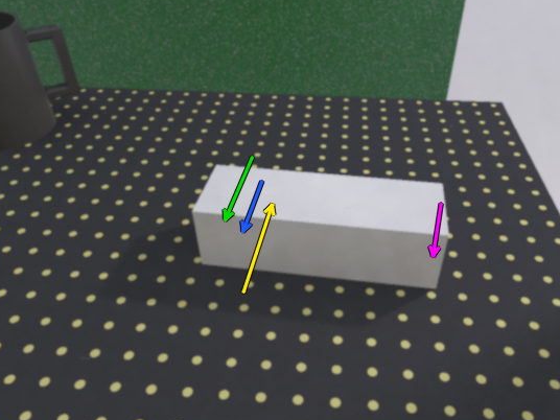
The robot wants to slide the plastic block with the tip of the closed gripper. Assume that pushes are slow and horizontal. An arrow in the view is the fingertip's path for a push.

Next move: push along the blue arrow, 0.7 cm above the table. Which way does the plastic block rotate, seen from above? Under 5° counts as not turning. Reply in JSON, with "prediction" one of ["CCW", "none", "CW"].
{"prediction": "CCW"}

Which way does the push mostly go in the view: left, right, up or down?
down

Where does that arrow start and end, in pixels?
From [261, 181] to [243, 230]
